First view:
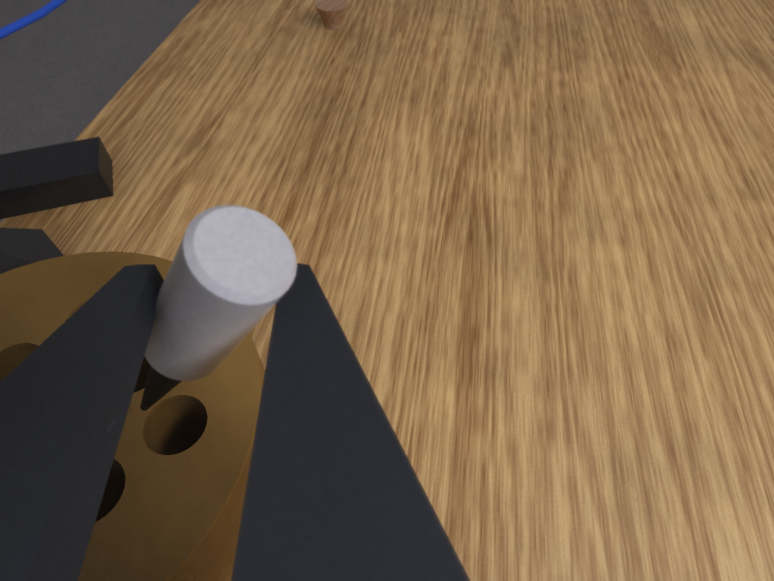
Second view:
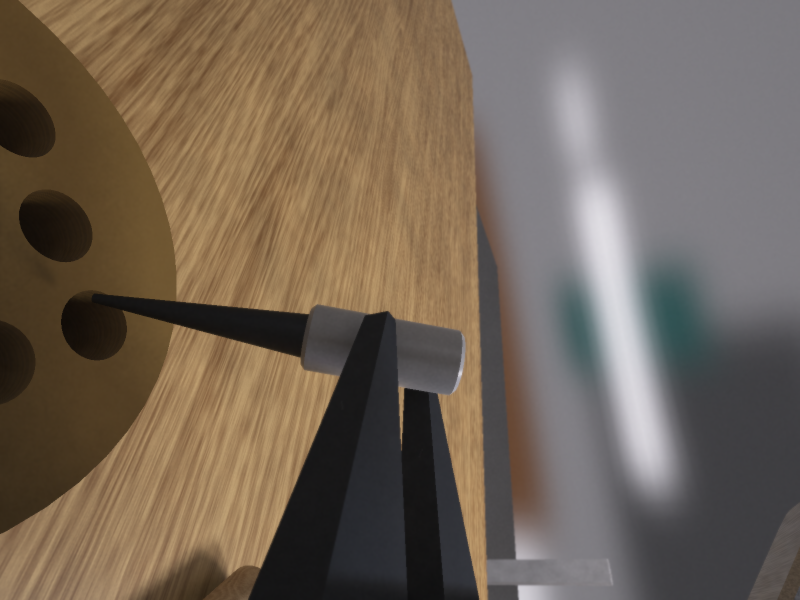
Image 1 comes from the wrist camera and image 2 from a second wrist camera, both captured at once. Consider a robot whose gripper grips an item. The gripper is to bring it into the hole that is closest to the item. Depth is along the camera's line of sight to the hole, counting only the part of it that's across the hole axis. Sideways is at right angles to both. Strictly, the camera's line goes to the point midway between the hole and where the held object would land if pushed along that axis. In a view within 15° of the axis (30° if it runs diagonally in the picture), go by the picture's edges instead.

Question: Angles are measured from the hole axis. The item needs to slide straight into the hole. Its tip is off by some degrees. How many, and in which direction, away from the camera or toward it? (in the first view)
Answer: 28 degrees, away from the camera.

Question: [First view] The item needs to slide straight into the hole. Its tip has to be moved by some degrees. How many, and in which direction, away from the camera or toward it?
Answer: 28 degrees, toward the camera.

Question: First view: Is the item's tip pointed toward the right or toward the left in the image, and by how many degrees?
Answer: Toward the left, 15°

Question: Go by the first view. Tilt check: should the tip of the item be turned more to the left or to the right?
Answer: right

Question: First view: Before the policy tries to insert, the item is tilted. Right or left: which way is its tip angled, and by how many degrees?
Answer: Left, 15 degrees

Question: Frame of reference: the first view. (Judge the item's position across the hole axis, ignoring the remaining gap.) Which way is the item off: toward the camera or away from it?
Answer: Away from the camera, 6 mm.

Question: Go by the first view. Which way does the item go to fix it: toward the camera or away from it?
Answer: Toward the camera, 6 mm.

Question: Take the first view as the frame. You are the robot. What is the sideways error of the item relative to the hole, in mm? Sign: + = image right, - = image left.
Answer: -3 mm

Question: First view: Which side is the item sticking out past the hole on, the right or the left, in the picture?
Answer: left

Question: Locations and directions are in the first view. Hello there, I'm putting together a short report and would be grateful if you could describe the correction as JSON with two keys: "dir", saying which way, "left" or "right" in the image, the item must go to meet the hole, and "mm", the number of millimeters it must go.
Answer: {"dir": "right", "mm": 3}
